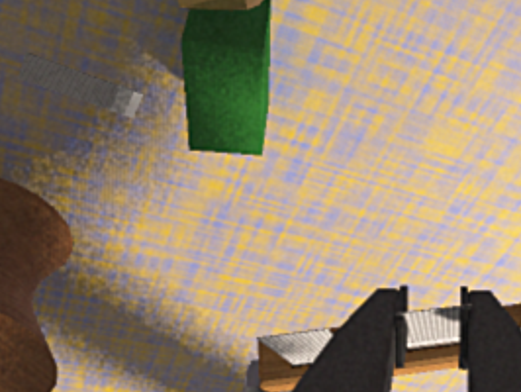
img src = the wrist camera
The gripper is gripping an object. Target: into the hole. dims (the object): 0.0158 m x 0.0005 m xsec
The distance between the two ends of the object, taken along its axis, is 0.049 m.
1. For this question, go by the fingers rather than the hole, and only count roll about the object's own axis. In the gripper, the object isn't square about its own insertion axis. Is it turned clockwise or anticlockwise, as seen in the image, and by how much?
anticlockwise, 8°
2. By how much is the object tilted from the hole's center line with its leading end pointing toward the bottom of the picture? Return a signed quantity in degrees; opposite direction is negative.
0
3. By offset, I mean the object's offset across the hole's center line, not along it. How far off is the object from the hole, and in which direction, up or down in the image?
1.4 mm down
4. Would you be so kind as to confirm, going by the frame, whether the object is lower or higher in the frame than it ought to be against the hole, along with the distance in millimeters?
Lower, 1.4 mm
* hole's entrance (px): [435, 345]
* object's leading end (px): [438, 344]
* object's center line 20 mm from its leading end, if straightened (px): [436, 332]
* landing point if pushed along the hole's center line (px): [438, 350]
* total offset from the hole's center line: 1.7 mm
